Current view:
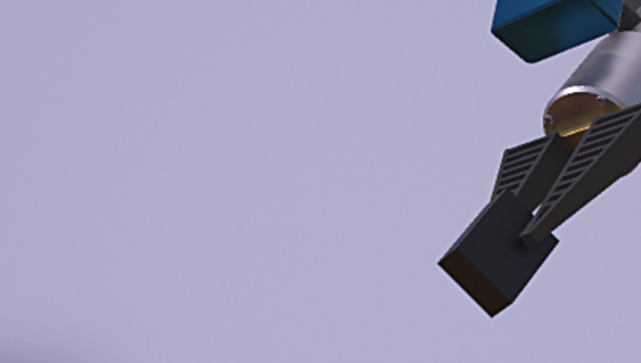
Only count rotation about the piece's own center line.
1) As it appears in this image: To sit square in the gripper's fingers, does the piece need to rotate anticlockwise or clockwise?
clockwise
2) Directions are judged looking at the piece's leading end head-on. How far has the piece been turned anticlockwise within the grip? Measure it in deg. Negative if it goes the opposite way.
+17
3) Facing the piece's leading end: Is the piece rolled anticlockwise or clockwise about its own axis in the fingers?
anticlockwise
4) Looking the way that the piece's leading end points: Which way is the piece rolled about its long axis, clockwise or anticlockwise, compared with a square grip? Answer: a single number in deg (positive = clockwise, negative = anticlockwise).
+17
